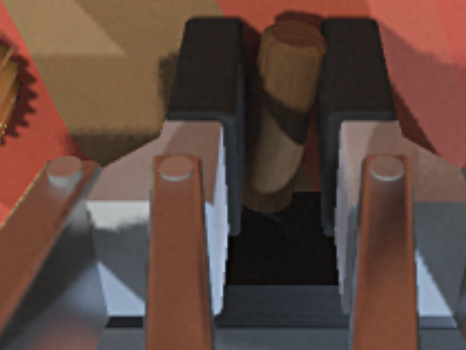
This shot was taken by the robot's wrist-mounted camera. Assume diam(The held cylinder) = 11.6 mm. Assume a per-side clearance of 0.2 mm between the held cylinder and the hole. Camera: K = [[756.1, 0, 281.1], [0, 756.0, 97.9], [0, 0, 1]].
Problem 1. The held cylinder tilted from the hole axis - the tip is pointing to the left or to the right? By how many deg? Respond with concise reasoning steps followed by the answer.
Tip at (262, 196)
30 mm back along its center line: (287, 74)
If it were straight, that would be at (259, 72)
The difference has a component of 28.1 px to the right
At about 5.63 px/mm, that's 28.1 / 5.63 = 5.0 mm
Its tail end leans asin(5.0 / 30) = 10° that way, so its tip points to the left
Answer: Left, 10°
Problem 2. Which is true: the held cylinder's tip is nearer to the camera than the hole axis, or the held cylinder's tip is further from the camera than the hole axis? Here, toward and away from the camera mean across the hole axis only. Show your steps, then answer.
Tip at (262, 196), hole at (256, 234)
Gap along the axis ≈ 7.4 mm
Pushed straight in, it lands at (262, 223)
Its miss has a component of 11.1 px further from the camera
Scale that way ≈ 3.53 px/mm
Offset = 11.1 / 3.53 = 3.1 mm
Answer: Further
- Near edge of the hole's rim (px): (256, 256)
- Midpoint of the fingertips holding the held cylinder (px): (281, 77)
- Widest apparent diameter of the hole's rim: 59 px
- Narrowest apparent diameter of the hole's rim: 43 px
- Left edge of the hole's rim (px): (226, 235)
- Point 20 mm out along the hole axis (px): (254, 159)
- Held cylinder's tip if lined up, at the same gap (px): (255, 207)
